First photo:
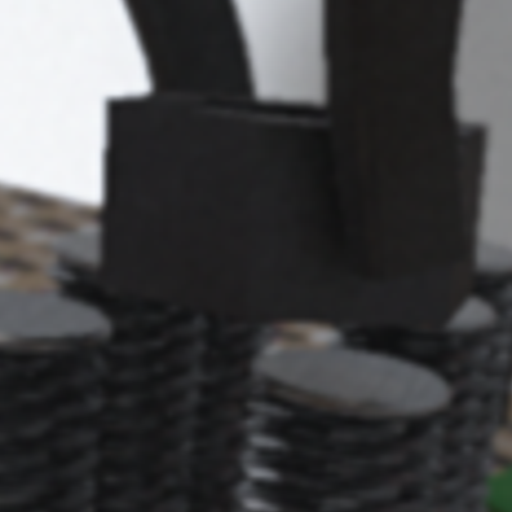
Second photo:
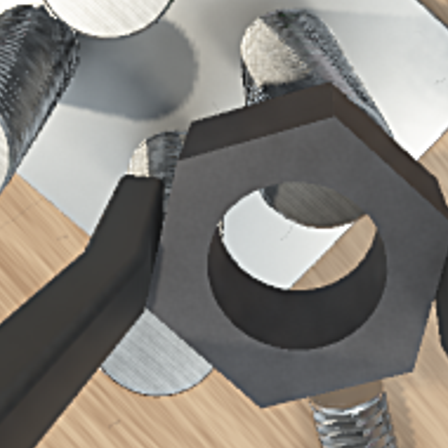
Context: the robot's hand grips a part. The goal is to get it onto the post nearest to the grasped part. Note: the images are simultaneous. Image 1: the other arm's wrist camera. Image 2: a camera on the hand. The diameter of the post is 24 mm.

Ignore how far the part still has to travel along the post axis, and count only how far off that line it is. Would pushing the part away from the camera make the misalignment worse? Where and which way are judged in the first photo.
Yes
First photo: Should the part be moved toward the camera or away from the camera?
toward the camera
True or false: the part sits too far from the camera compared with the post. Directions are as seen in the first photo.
True
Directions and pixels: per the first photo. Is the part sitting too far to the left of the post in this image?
Yes
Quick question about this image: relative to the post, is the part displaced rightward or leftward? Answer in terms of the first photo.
It's displaced leftward.
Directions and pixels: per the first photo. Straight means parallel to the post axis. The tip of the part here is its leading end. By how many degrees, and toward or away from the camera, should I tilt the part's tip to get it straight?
2.9 degrees, away from the camera.
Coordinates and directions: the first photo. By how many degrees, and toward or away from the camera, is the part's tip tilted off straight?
2.9 degrees, toward the camera.
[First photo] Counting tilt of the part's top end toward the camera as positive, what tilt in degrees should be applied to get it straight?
2.9°
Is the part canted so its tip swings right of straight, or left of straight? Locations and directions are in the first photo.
Right
